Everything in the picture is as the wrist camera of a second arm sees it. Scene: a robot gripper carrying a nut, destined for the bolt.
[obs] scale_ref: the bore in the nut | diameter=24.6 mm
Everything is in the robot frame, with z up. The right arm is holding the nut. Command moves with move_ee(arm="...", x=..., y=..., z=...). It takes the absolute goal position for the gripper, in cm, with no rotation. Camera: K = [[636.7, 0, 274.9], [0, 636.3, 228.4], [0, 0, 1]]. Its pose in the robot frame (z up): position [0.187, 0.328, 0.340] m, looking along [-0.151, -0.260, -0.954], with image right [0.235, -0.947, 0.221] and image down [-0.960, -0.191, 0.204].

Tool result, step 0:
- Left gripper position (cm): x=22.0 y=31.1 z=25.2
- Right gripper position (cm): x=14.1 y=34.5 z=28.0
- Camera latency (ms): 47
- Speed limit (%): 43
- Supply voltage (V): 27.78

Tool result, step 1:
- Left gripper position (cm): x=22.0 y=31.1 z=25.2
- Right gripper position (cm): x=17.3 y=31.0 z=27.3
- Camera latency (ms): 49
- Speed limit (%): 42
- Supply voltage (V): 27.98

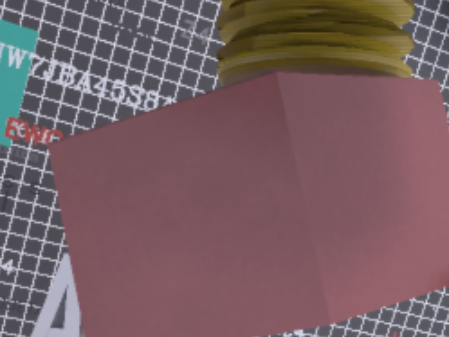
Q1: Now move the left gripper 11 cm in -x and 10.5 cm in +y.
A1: move_ee(arm="left", x=11.0, y=41.6, z=25.2)
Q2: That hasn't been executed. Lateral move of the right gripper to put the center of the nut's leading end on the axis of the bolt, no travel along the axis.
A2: move_ee(arm="right", x=17.4, y=30.1, z=27.0)
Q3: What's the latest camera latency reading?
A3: 49 ms
